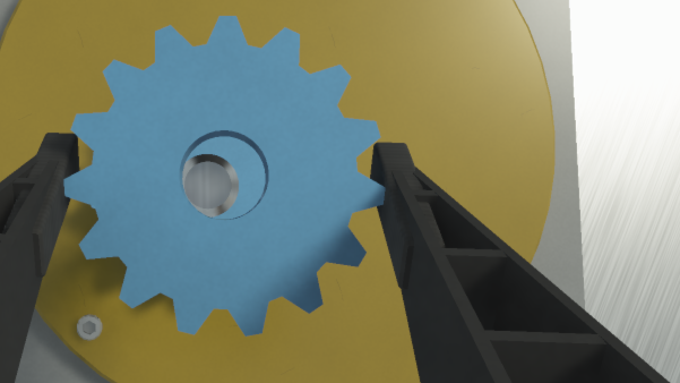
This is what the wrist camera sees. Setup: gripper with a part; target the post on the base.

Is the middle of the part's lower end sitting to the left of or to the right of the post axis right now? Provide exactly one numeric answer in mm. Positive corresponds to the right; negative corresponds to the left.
1
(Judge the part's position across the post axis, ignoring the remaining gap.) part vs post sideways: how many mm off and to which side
1 mm, right
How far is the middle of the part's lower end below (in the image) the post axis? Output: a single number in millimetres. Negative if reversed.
0
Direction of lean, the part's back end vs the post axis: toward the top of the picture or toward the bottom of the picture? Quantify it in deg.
down, 1°
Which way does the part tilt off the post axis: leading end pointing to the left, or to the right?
right
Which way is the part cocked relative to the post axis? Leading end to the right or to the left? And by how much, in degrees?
right, 5°
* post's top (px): [207, 185]
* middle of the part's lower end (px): [223, 177]
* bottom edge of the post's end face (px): [207, 208]
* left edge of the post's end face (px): [184, 185]
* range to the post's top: 17.5 cm
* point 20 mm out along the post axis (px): [216, 179]
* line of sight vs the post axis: 5°
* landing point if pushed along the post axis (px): [214, 184]
